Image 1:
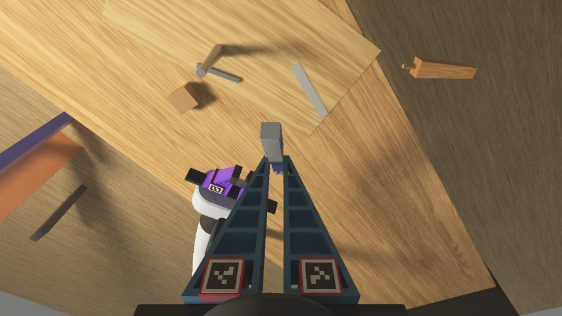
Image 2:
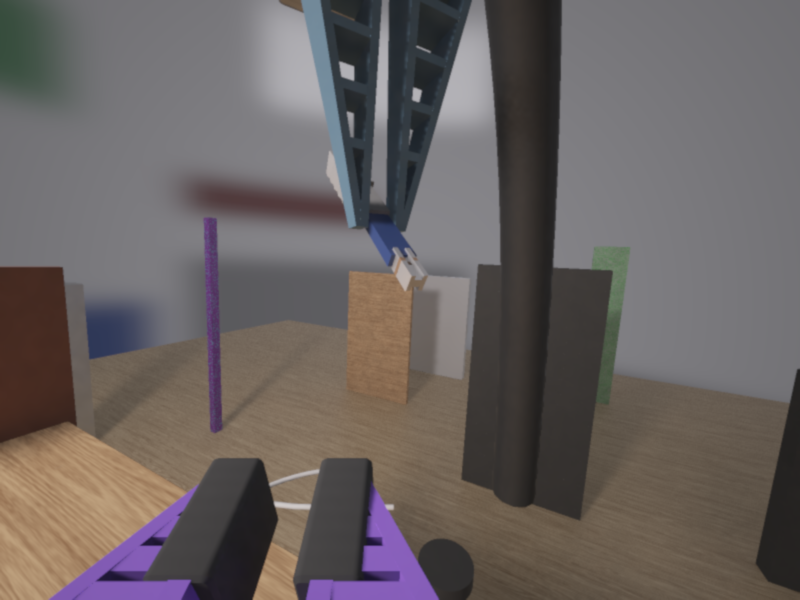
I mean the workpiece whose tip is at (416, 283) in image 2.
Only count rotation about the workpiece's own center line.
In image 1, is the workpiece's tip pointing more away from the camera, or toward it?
away
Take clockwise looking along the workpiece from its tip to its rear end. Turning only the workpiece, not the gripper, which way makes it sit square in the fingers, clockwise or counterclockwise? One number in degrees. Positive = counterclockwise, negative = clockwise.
-2
